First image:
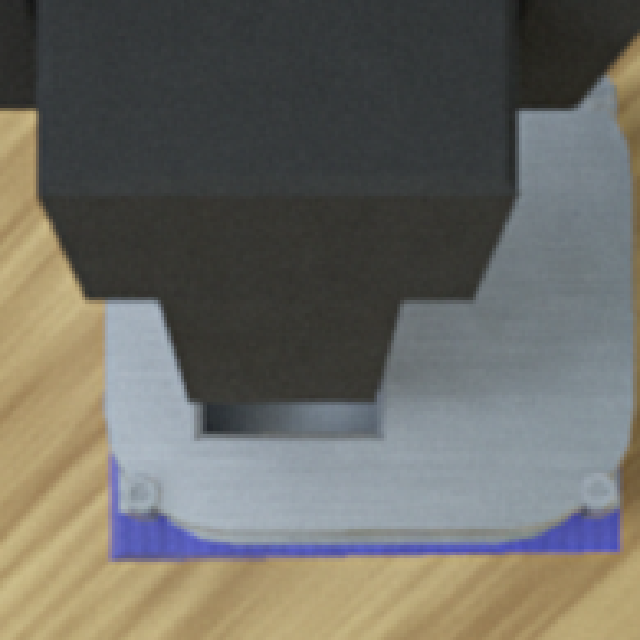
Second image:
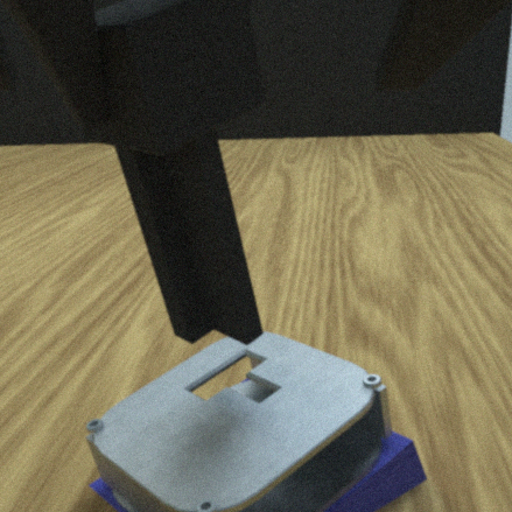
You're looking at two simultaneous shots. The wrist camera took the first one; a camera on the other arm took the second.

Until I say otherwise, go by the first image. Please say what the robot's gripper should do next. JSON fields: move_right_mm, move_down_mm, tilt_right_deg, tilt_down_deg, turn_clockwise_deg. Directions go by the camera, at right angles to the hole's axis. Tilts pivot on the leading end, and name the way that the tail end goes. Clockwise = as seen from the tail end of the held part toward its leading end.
{"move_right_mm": 0.0, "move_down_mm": 0.0, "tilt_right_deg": -3, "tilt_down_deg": 3, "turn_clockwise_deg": 0}
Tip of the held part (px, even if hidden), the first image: (282, 314)
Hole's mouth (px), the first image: (289, 344)
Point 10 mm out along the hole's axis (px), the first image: (285, 329)
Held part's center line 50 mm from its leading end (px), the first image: (280, 177)
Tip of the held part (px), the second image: (229, 330)
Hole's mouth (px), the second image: (241, 381)
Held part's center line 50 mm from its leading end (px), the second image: (188, 177)
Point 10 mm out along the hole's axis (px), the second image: (235, 354)
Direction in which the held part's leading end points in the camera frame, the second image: [0.24, 0.82, 0.53]
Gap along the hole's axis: 18.9 mm
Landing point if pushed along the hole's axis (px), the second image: (241, 381)
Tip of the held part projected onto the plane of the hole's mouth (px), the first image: (289, 344)
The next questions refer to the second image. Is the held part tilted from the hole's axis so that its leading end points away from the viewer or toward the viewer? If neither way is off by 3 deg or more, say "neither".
Away
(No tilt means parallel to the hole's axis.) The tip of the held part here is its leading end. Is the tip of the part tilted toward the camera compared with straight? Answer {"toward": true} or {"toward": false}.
{"toward": false}
